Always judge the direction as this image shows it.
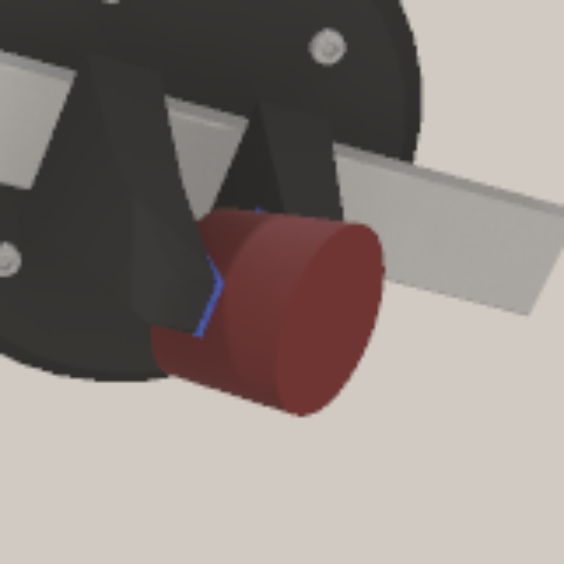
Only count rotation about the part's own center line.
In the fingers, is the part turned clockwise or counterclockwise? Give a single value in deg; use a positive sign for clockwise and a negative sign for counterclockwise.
8
